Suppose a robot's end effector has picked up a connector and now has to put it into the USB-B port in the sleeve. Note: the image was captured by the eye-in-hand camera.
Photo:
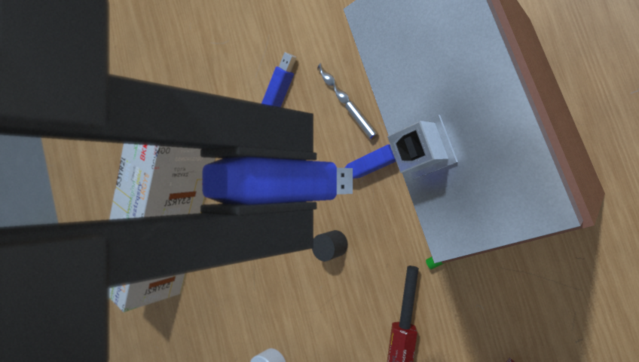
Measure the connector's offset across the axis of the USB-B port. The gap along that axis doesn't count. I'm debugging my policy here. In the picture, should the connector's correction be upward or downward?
Upward

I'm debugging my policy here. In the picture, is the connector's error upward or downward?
Downward

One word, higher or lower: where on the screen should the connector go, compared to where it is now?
higher

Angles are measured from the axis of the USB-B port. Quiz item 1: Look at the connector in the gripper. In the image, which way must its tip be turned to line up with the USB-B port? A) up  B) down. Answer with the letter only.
A

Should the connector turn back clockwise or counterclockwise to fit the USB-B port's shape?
counterclockwise

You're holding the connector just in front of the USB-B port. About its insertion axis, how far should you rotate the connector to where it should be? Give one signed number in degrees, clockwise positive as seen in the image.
-20°

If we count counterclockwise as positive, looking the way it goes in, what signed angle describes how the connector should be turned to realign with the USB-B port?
20°

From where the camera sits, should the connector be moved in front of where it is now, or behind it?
in front

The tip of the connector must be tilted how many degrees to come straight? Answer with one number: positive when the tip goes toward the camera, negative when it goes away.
-3°

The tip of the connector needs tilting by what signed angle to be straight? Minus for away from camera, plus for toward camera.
-3°

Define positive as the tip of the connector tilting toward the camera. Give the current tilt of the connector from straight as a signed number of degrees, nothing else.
3
